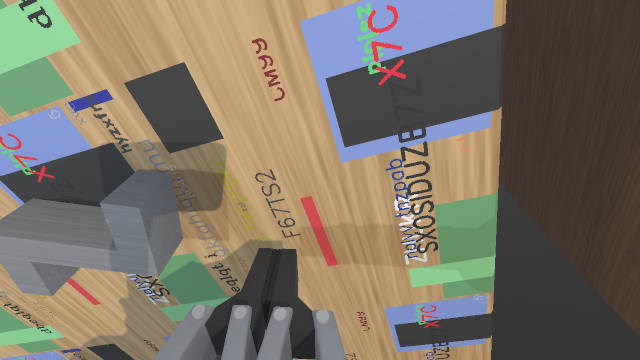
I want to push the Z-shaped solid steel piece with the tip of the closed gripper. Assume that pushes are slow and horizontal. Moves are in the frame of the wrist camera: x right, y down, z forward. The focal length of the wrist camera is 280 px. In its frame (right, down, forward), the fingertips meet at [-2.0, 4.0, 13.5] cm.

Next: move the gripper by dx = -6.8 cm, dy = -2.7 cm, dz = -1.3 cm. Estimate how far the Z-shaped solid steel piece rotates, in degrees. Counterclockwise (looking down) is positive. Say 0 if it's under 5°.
18

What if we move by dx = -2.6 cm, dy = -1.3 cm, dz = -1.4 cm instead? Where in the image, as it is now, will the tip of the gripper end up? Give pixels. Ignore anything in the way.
[215, 243]

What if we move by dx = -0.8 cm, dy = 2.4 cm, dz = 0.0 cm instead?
[262, 313]
